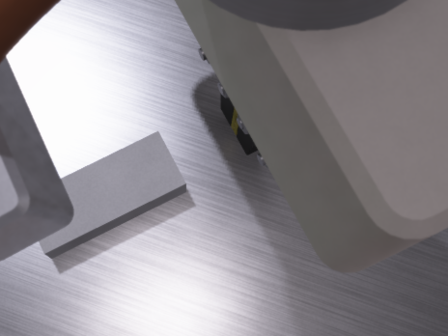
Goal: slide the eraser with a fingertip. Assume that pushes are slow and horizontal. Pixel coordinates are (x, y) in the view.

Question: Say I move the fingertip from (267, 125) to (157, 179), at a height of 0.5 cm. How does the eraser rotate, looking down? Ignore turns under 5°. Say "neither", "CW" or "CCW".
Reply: neither
